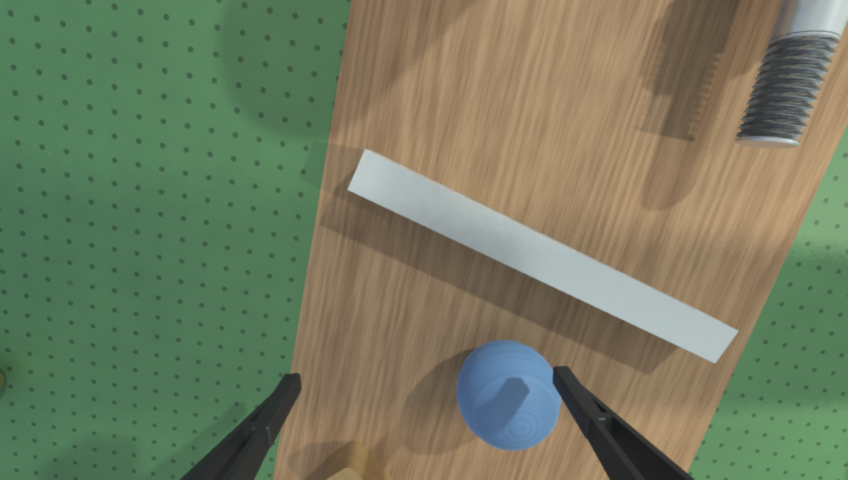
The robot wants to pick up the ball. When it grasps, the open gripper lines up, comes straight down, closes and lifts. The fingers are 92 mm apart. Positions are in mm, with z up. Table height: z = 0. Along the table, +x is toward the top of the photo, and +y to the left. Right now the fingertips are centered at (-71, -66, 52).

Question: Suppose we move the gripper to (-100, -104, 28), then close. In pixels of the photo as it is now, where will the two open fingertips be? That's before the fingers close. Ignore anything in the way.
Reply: (410, 405) and (613, 399)

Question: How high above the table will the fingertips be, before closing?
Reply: 28 mm

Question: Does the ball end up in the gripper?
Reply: Yes.

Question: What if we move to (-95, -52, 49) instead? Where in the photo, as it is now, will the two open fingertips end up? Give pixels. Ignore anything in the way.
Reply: (273, 431) and (509, 424)

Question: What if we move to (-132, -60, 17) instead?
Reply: (322, 447) and (506, 441)

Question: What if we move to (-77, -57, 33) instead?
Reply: (296, 366) and (514, 360)

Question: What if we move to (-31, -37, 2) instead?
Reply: (269, 244) and (460, 239)

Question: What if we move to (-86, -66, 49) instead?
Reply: (307, 409) and (546, 403)

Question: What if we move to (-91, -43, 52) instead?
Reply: (244, 429) and (487, 423)
